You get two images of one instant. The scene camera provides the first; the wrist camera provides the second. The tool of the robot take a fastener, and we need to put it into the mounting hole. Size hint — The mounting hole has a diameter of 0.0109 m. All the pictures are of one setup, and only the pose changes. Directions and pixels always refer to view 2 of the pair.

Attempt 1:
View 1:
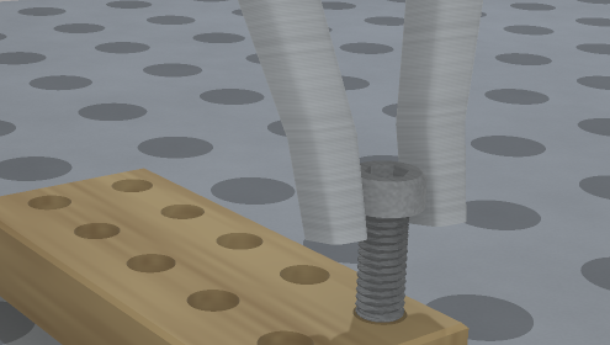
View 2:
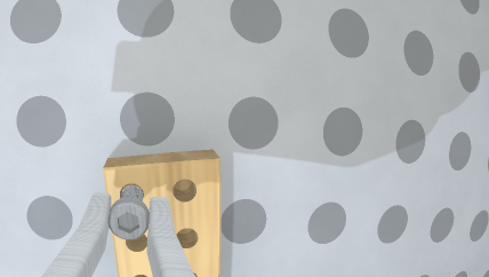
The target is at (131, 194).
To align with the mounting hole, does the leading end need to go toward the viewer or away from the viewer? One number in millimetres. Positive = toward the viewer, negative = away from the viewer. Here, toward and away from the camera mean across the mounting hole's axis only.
0

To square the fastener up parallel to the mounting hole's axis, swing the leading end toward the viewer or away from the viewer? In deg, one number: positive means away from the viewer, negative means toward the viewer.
0

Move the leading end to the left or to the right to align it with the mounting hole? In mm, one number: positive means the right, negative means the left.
0

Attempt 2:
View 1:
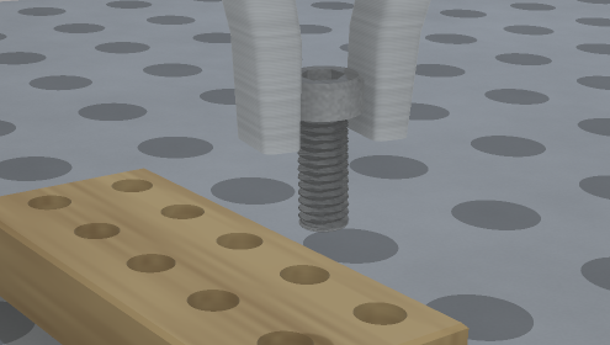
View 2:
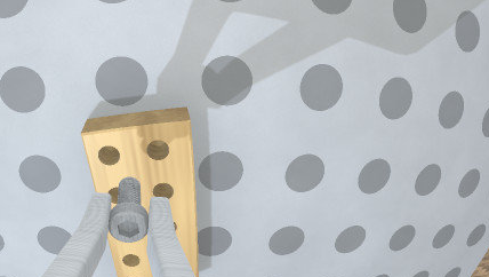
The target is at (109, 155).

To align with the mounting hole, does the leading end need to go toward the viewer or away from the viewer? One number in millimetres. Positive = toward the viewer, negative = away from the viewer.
3

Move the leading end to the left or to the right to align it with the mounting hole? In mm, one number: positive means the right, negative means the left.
-12

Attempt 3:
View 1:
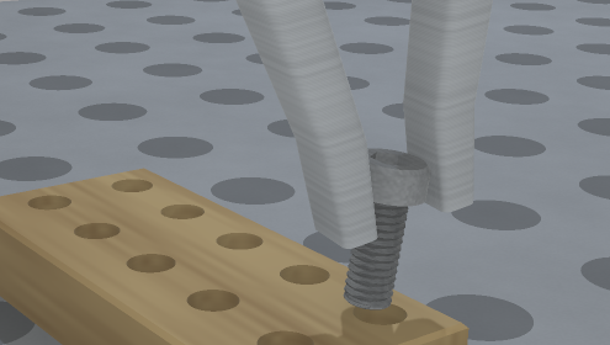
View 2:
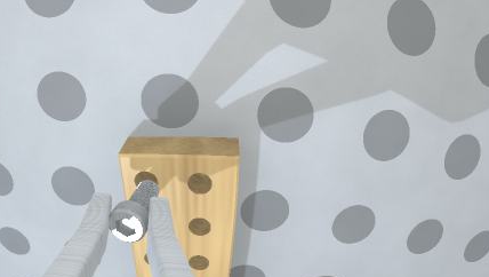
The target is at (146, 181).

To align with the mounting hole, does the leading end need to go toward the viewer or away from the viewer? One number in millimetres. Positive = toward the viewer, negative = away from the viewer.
1

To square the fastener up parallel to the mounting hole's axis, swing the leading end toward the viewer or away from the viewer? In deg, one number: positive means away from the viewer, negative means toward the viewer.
-1

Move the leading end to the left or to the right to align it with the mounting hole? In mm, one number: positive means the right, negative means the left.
-2
